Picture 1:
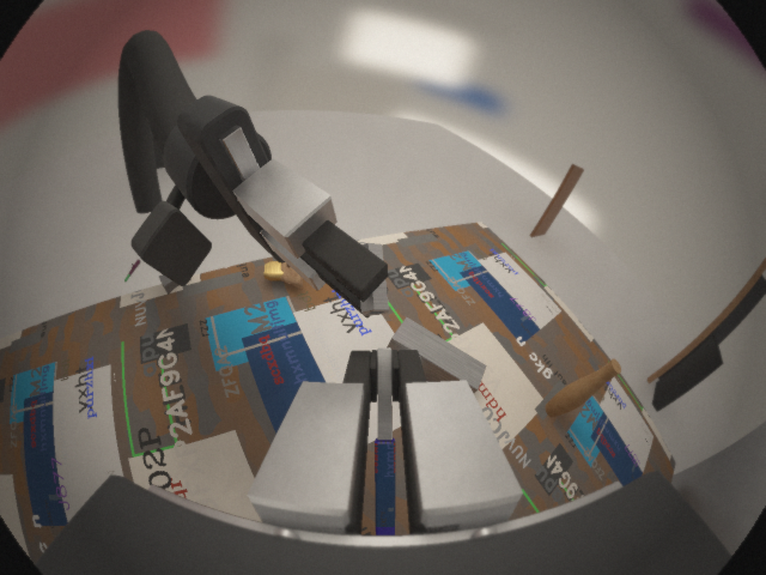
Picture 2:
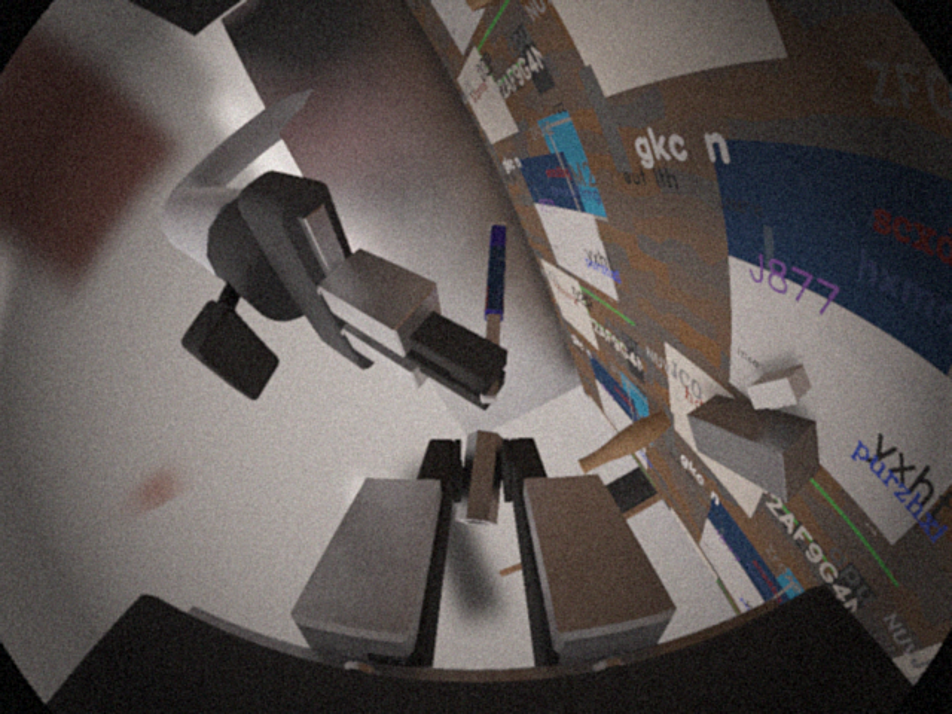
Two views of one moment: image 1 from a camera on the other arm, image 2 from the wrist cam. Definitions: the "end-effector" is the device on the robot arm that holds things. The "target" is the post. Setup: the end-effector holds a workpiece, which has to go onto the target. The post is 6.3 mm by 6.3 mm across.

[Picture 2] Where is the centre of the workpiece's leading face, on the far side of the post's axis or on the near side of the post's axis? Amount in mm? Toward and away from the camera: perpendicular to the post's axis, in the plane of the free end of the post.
4 mm to the near side
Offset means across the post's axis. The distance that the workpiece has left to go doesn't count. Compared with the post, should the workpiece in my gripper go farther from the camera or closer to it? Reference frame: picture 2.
It should go farther from the camera.
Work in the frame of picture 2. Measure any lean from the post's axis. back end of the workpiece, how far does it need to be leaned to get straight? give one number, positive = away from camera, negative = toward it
+5°
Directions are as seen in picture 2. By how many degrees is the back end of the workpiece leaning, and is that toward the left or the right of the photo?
2°, toward the left.
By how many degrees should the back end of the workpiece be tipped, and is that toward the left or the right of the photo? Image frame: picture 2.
2°, toward the right.
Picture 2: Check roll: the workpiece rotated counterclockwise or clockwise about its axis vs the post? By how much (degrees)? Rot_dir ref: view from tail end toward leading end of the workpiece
26° counterclockwise
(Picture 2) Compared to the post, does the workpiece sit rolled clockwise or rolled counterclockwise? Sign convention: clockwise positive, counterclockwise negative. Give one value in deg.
-26
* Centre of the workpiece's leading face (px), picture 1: [375, 312]
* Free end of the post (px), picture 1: [384, 348]
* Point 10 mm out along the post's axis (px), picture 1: [384, 326]
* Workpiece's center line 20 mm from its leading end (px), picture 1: [371, 271]
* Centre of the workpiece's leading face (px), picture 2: [486, 437]
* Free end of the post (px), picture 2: [488, 400]
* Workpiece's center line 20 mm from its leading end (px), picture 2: [480, 489]
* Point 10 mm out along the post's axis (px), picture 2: [486, 424]
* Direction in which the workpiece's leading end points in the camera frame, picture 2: [0.12, -0.81, 0.57]
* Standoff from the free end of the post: 16 mm
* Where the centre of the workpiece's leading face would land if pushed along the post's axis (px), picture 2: [489, 397]
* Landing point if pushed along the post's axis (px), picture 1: [375, 348]
